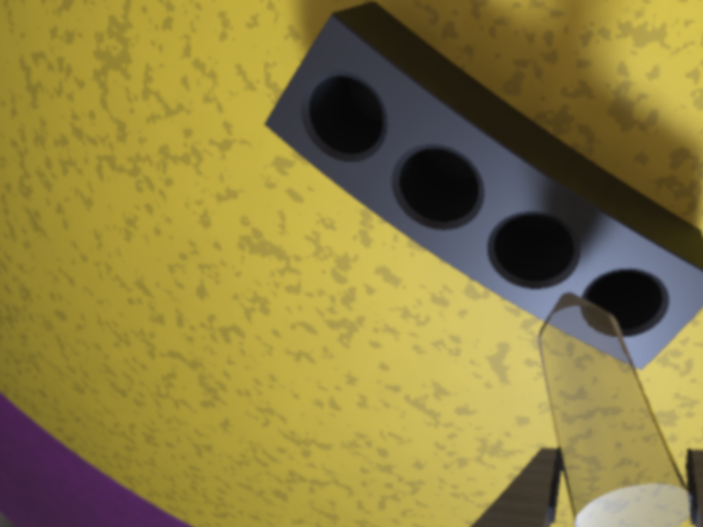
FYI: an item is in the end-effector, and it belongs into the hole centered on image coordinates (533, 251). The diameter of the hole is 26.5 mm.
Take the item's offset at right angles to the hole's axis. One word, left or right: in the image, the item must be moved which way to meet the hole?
left

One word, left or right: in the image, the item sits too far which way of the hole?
right

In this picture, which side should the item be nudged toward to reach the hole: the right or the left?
It should be nudged toward the left.

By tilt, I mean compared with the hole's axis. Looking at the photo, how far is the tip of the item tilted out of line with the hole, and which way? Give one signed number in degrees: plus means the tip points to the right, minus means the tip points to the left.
-7.3°

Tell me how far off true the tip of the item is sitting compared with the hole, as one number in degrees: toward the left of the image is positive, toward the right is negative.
7.3°

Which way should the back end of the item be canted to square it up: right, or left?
It should be canted left.

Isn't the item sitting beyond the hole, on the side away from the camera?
Yes

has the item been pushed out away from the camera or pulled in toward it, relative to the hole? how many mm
pushed out away from the camera, 13 mm
